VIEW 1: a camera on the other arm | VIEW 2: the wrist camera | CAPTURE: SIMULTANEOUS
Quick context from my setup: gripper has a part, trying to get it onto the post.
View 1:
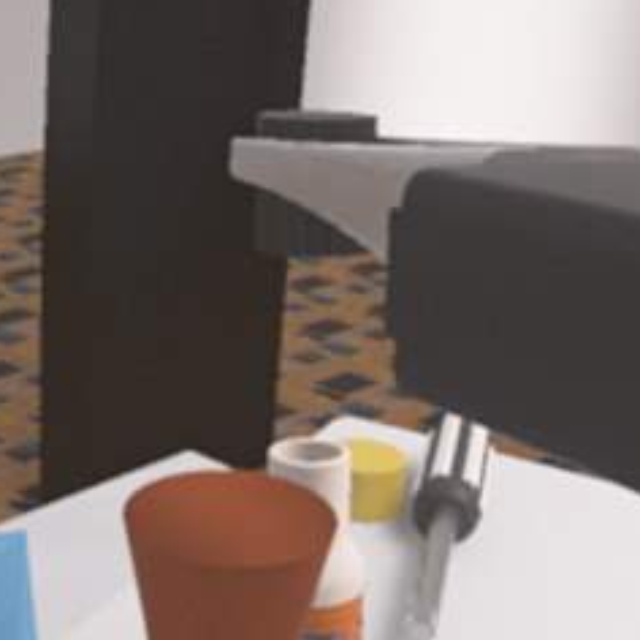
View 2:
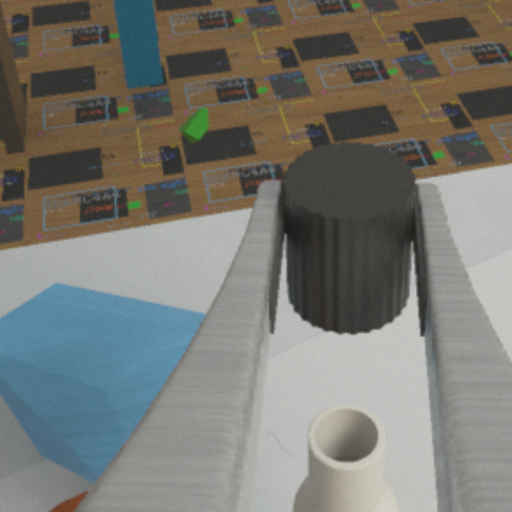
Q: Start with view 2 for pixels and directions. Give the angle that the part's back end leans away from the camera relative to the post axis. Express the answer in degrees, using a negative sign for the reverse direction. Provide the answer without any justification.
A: 0
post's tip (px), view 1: (309, 451)
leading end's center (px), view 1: (315, 247)
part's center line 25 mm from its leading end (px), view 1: (318, 117)
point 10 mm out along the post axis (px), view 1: (310, 403)
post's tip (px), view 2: (346, 434)
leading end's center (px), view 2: (348, 289)
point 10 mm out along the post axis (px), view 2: (347, 402)
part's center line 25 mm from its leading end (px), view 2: (349, 180)
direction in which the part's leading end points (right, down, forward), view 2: [0.00, 0.86, 0.51]
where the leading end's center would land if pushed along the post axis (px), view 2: (346, 437)
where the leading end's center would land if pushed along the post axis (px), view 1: (310, 452)
